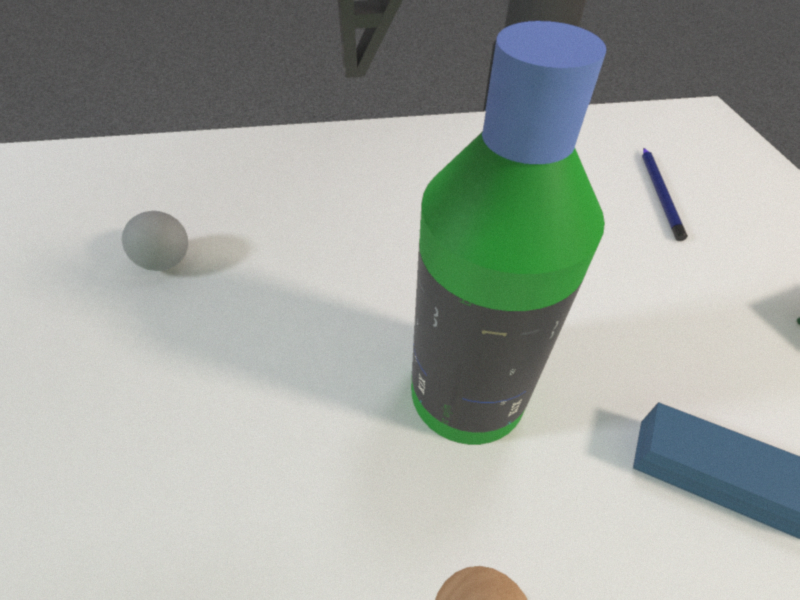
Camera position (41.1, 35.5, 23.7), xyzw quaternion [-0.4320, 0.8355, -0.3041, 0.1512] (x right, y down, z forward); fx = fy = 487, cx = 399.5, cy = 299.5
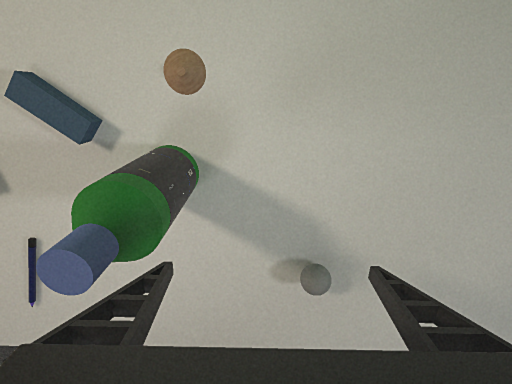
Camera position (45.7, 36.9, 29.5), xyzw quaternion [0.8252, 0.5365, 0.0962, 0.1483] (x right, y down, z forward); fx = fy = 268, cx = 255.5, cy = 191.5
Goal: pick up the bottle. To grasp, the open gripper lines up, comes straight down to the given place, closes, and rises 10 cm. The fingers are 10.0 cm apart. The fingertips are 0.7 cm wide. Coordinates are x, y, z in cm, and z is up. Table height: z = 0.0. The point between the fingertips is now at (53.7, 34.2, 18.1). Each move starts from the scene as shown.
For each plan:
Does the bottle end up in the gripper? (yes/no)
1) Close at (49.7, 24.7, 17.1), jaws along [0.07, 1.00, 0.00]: yes
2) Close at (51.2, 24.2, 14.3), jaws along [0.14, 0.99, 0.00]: no
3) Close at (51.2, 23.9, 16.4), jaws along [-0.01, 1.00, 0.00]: no
